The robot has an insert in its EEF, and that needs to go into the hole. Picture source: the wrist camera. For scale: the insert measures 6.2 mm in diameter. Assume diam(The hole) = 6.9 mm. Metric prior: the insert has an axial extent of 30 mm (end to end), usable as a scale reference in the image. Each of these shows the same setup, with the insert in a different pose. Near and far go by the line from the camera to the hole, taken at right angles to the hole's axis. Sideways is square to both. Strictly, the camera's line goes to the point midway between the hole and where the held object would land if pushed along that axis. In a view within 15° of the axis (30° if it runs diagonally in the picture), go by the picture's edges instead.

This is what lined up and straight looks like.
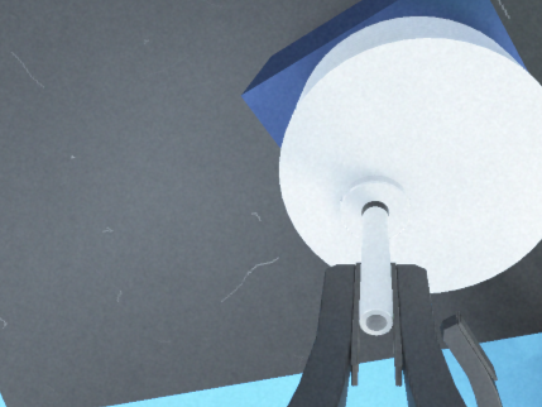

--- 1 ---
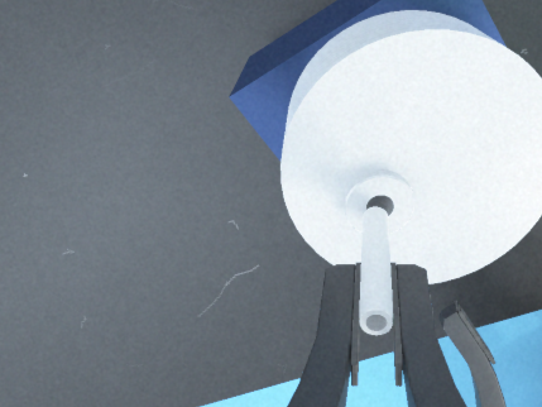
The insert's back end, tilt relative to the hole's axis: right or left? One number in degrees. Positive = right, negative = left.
-7
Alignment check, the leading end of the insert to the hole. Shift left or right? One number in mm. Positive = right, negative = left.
1.7
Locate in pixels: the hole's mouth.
[380, 207]

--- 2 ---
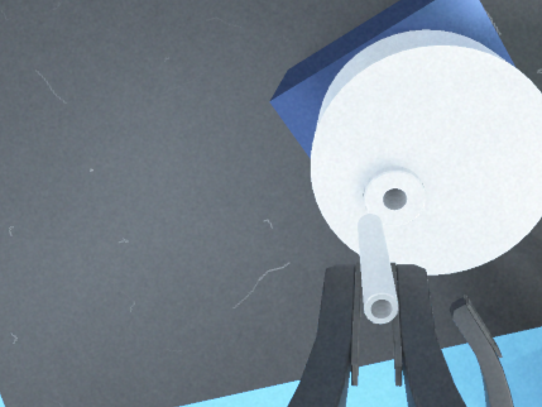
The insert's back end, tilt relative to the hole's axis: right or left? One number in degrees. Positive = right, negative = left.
3
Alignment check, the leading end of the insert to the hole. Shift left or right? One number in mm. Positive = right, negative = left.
7.2
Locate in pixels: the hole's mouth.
[394, 199]

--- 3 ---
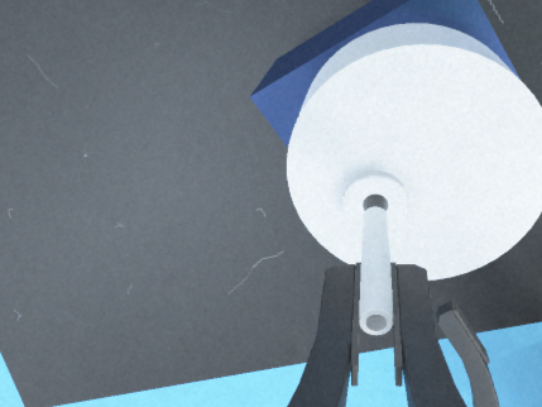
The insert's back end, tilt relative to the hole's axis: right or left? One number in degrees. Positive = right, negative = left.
0
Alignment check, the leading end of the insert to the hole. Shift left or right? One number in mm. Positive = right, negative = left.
0.1
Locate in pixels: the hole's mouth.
[375, 205]

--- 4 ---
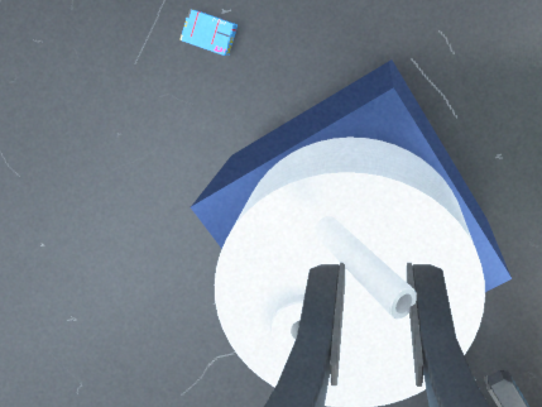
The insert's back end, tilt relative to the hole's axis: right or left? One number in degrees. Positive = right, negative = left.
33
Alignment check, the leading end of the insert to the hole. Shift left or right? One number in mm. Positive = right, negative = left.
-0.6
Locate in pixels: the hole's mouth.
[303, 331]

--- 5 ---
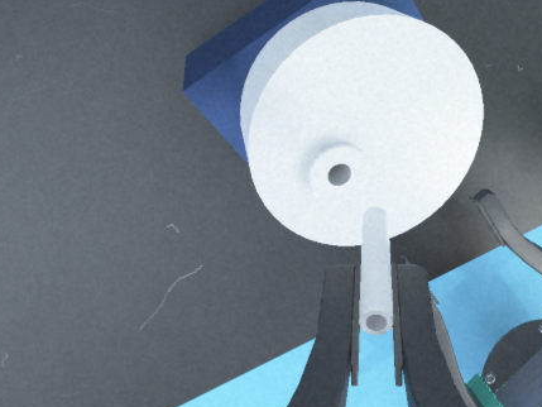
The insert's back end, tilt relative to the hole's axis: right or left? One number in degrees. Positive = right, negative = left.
-19
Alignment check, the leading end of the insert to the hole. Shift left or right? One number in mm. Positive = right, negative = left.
-2.2
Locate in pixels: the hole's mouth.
[339, 174]

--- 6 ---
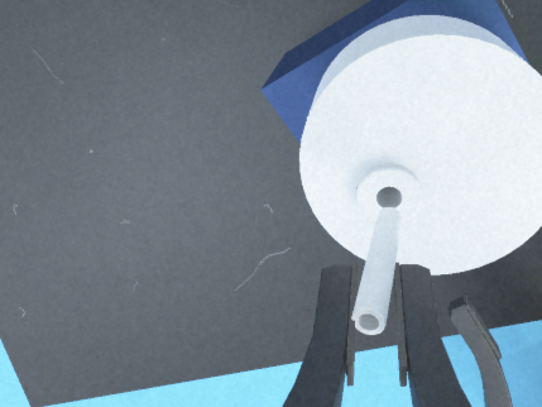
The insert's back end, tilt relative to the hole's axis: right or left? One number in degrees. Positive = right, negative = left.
-9
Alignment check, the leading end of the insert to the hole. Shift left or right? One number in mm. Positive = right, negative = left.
0.1
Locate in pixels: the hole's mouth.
[389, 198]

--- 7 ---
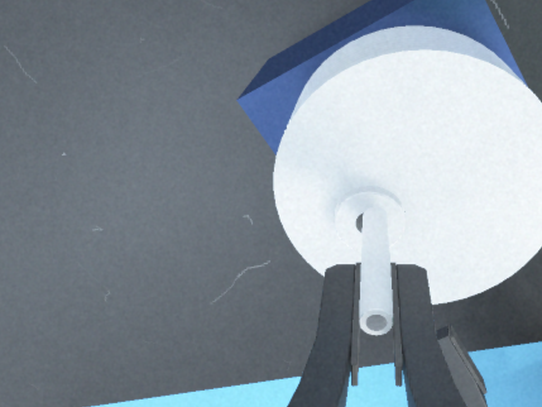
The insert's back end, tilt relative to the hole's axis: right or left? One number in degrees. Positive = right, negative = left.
0
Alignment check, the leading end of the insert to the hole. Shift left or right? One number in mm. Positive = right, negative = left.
-1.4
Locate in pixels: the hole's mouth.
[369, 223]
